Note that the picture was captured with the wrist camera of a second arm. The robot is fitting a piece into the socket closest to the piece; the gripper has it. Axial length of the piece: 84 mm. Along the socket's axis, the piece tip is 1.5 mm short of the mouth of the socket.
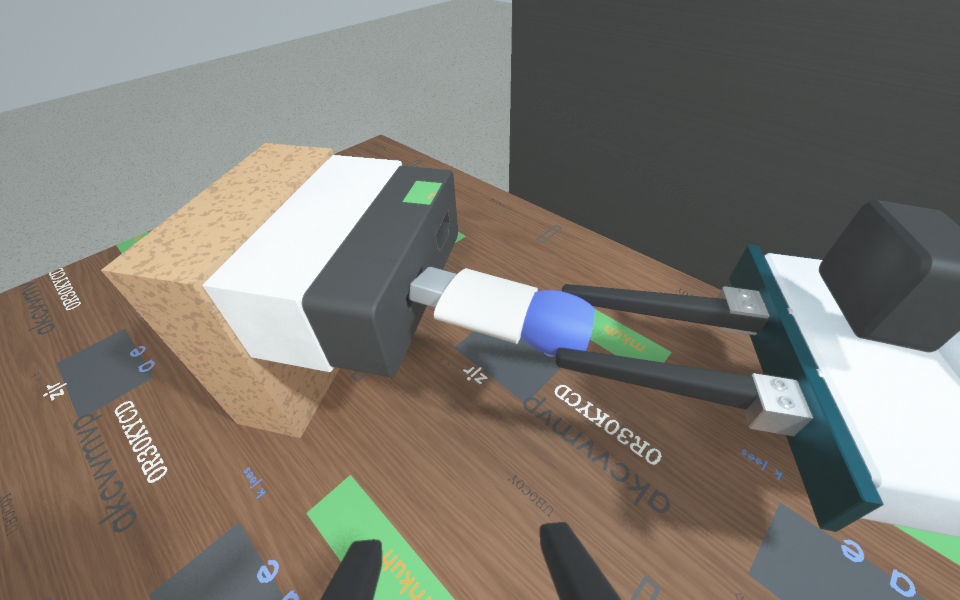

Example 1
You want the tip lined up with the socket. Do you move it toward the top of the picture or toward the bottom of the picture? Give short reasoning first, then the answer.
Tip at [419, 282], socket at [415, 288]
Gap along the axis ≈ 1.5 mm
Pushed straight in, it lands at [416, 282]
Its miss has a component of 6.3 px toward the top of the picture
Scale that way ≈ 2.04 px/mm
Offset = 6.3 / 2.04 = 3.1 mm
Answer: down
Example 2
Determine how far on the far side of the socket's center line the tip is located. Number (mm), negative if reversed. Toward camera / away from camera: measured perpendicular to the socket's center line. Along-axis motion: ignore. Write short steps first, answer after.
Tip at [419, 282], socket at [415, 288]
Gap along the axis ≈ 1.5 mm
Pushed straight in, it lands at [416, 282]
Its miss has a component of 0.3 px to the near side
Scale that way ≈ 0.68 px/mm
Offset = 0.3 / 0.68 = 0.4 mm
Answer: -0.4
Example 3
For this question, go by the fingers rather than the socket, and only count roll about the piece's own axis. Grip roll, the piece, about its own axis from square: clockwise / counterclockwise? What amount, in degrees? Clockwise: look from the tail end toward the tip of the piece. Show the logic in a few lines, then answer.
Across its tip, its midline runs from [418, 290] to [420, 274]
Square in the fingers, that would run from [419, 288] to [419, 275]
So it's rolled about 16° clockwise
Answer: clockwise, 16°
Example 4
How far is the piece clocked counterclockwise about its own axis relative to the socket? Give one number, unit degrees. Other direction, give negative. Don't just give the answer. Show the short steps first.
Across its tip, its midline runs from [418, 290] to [420, 274]
Matched to the socket, that would run from [419, 288] to [418, 276]
So it's rolled about 18° clockwise
Answer: -18
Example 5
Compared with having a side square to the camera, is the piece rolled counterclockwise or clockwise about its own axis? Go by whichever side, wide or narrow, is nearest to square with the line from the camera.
counterclockwise
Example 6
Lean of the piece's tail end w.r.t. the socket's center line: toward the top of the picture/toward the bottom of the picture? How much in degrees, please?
down, 8°
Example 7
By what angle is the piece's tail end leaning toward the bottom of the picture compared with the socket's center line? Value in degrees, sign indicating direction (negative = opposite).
8
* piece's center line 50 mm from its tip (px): [517, 310]
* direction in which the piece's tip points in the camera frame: [-0.94, -0.27, 0.18]
